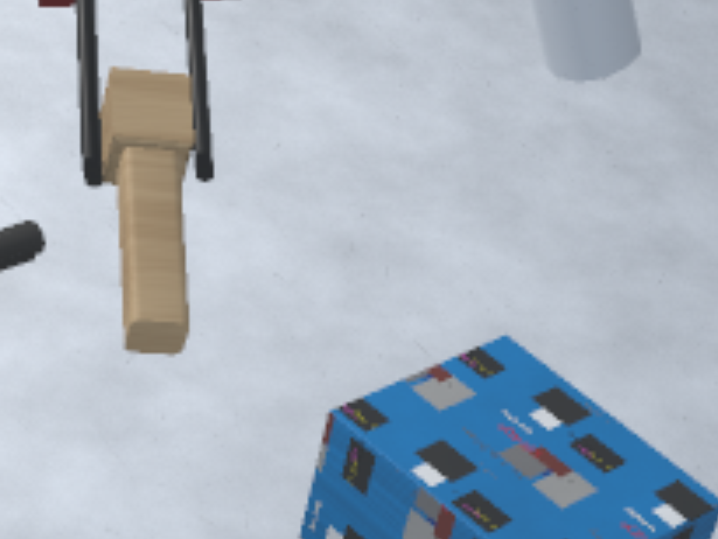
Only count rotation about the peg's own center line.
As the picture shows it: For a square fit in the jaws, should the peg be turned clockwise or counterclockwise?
Counterclockwise
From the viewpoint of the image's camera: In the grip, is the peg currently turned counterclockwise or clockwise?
Clockwise
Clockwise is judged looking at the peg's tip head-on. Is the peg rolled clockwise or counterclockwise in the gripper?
Clockwise
